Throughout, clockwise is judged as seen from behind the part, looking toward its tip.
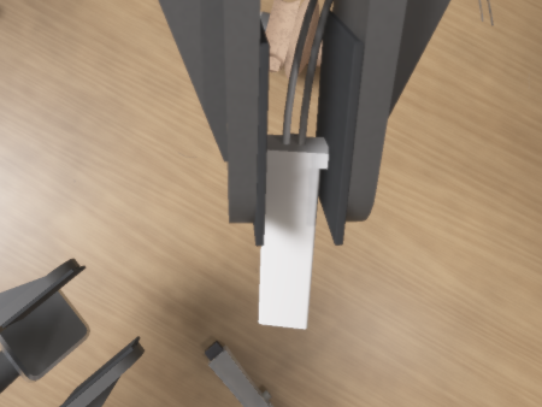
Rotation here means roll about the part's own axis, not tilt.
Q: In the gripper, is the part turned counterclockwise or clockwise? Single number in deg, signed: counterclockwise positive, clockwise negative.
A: -9.8

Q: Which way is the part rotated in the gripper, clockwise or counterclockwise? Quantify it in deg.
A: 9.8° clockwise
